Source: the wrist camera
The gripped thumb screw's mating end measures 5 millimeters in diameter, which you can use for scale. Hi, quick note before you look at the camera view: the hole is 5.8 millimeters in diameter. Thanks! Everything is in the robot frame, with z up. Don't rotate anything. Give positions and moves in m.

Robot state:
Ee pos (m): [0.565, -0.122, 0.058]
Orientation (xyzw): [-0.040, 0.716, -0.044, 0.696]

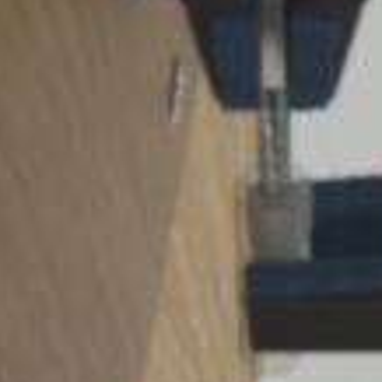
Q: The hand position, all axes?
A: [0.565, -0.122, 0.058]

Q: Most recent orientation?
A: [-0.040, 0.716, -0.044, 0.696]
